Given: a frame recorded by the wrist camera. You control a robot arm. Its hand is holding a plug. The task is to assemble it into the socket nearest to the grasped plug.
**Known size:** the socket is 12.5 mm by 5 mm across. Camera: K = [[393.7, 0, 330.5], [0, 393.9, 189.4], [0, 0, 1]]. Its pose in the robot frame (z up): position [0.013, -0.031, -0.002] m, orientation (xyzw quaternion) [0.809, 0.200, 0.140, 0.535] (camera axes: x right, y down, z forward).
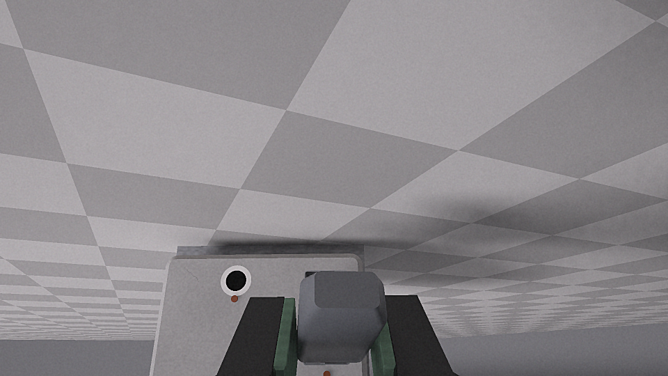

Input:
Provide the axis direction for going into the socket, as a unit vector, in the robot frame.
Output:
[0.46, -0.89, 0.00]
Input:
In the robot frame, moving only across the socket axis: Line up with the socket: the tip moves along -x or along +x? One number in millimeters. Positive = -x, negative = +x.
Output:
0
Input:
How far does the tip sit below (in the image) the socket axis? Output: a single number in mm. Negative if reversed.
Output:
0
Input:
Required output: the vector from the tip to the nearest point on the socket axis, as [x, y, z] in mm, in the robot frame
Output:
[0.0, 0.0, -0.2]
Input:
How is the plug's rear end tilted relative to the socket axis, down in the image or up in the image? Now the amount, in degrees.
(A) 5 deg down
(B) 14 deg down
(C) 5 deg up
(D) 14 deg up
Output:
D
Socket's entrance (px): (326,353)
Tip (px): (326,354)
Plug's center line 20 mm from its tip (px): (333,331)
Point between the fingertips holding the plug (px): (334,325)
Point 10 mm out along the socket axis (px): (326,353)
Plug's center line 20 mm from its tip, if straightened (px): (326,354)
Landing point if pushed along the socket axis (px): (326,354)
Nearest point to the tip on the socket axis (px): (326,353)
